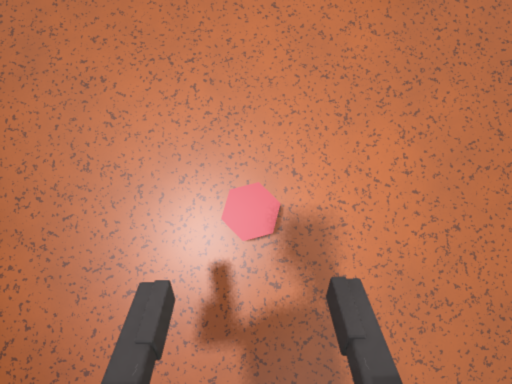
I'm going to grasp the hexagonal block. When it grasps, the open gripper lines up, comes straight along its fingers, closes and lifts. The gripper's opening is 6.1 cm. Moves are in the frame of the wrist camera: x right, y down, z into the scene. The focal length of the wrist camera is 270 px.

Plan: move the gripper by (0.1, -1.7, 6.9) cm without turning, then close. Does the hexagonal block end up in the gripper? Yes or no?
Yes
